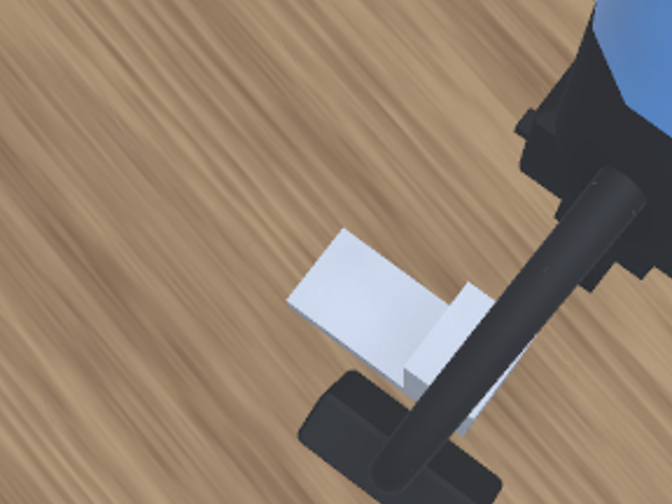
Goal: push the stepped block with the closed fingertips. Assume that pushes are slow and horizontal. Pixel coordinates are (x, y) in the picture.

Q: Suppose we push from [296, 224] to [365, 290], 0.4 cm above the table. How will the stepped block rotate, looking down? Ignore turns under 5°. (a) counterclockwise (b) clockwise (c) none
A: c
